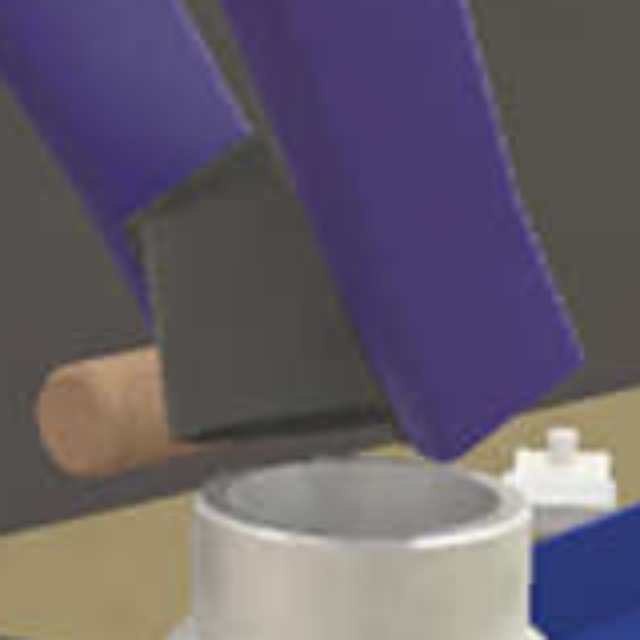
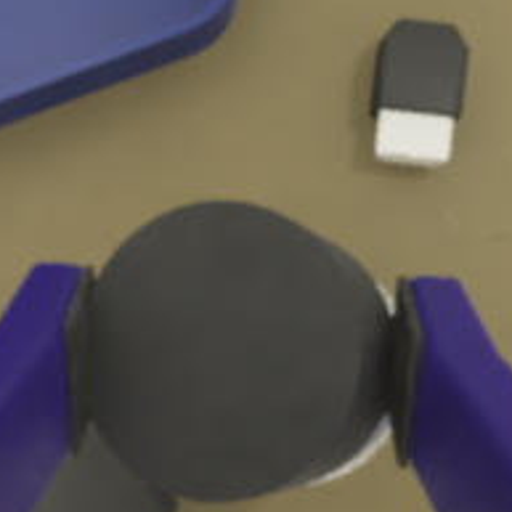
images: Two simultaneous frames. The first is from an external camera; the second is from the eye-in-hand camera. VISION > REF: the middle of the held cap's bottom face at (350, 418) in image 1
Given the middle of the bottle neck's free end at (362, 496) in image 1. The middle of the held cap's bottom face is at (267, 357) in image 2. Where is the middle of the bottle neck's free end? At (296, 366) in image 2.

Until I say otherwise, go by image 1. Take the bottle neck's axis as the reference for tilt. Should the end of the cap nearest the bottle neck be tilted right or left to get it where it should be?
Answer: left
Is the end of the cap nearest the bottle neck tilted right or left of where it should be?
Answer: right
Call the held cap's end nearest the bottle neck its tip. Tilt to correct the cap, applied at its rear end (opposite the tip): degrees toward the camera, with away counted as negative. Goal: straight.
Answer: 17°
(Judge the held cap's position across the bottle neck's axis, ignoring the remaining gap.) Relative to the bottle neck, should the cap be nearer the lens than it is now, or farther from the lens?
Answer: Nearer
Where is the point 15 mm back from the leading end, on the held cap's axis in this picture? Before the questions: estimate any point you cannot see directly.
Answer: (335, 305)
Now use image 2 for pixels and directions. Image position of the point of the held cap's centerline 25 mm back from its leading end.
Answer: (219, 351)
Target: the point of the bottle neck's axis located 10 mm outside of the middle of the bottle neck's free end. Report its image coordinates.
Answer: (299, 366)
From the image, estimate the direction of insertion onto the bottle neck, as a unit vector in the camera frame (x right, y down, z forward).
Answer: [0.02, 0.01, 1.00]
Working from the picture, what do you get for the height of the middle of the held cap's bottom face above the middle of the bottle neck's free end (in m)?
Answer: 0.0089 m
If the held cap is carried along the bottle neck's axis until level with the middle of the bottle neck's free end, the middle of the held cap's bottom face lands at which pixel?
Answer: (266, 358)
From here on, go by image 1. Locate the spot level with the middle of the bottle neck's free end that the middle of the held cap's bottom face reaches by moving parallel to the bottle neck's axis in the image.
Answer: (348, 484)
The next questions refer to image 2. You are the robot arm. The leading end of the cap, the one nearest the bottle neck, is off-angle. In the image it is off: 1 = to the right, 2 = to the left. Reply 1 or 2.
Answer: 1
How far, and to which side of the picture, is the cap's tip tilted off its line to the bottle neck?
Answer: 19° to the right
